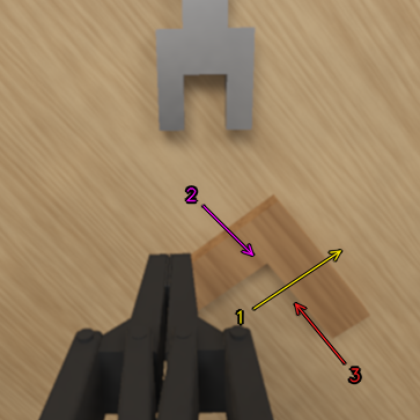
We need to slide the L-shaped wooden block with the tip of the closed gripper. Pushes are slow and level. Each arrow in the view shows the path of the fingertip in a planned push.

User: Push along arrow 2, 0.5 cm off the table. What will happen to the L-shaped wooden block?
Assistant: It slides along with almost no turn.
